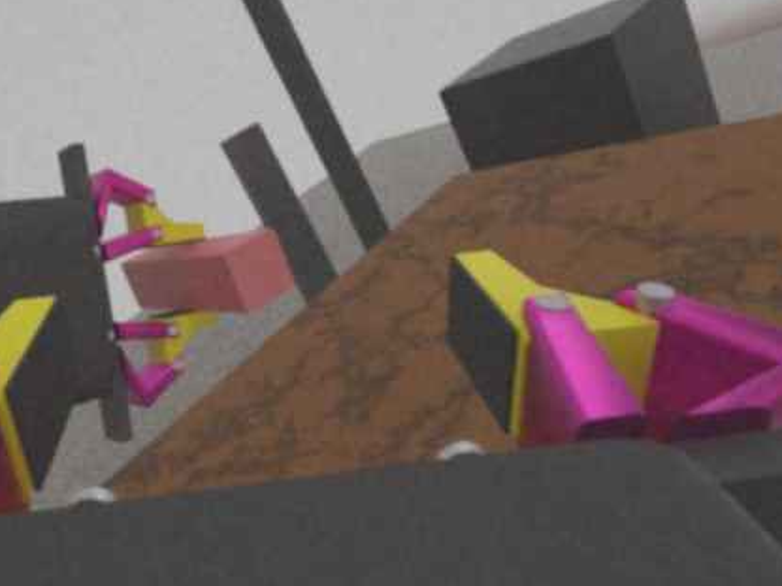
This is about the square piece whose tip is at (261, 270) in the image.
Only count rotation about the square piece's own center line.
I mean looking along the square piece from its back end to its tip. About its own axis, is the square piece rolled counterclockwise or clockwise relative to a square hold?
clockwise
